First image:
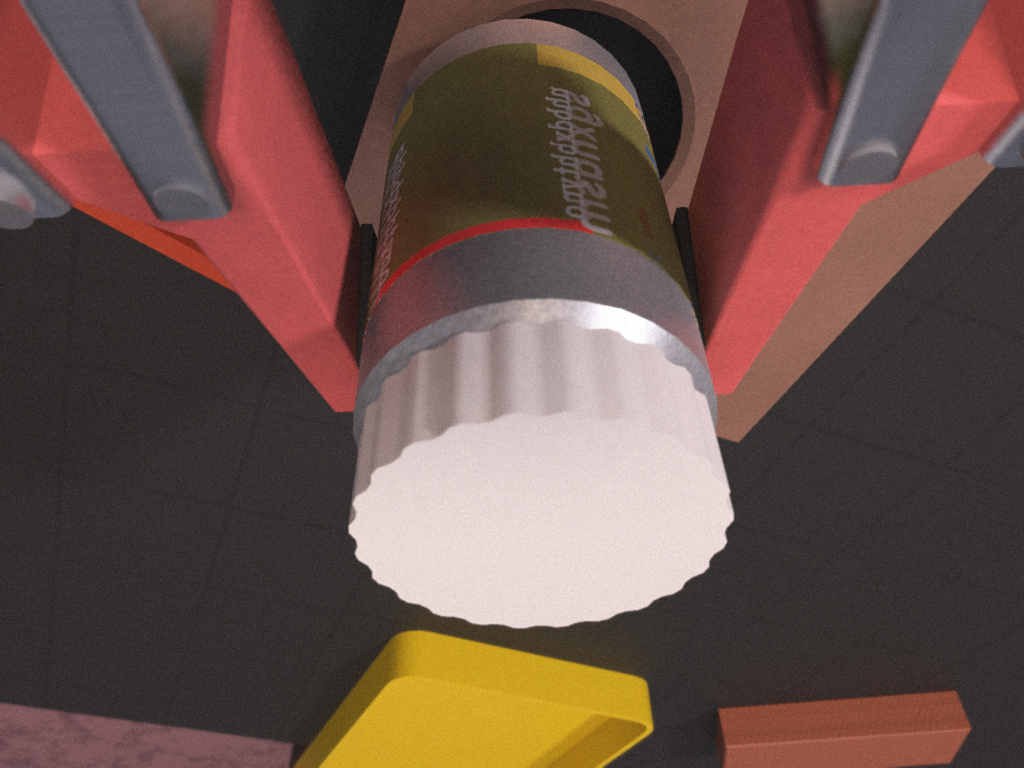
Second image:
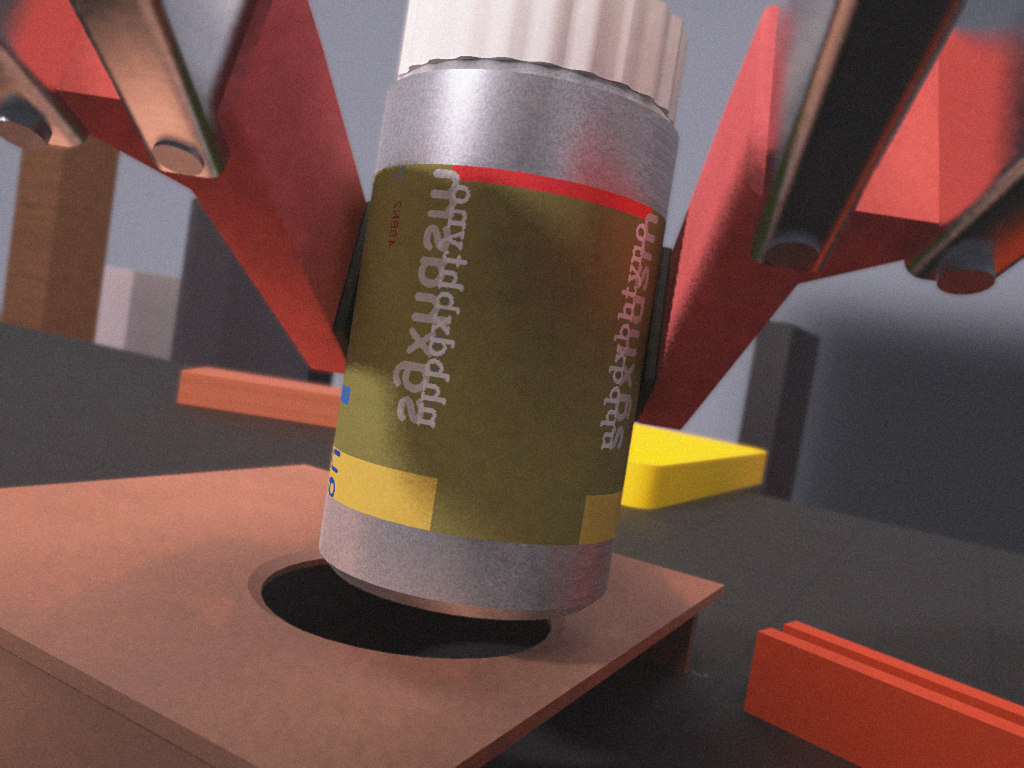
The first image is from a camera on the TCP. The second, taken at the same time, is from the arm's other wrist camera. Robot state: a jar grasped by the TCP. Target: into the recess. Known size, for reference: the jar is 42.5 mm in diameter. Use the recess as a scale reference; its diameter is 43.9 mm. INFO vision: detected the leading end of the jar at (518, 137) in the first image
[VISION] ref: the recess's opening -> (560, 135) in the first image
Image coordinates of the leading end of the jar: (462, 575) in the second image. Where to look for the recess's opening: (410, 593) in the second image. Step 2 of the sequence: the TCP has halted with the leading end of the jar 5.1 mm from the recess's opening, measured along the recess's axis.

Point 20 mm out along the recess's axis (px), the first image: (567, 197)
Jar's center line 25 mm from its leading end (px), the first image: (523, 223)
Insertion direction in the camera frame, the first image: [-0.02, -0.71, 0.71]
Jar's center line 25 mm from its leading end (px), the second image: (488, 408)
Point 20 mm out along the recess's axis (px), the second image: (430, 465)
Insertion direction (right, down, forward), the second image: [-0.16, 0.99, 0.06]
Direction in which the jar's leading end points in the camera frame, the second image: [-0.16, 0.99, 0.03]
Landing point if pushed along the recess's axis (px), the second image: (456, 608)
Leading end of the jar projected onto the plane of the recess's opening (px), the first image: (517, 122)
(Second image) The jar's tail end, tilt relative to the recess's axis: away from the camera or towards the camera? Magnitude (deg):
1.5° away
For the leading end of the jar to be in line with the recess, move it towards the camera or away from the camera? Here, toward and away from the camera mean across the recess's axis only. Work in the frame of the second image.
Away
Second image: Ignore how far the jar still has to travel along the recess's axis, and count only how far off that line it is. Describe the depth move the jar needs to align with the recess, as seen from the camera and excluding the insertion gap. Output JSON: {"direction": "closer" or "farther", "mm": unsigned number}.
{"direction": "farther", "mm": 3.8}
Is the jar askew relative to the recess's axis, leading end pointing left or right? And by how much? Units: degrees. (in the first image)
0.2° left
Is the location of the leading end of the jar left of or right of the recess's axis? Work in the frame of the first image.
Left
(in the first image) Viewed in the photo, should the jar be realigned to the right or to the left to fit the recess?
Right
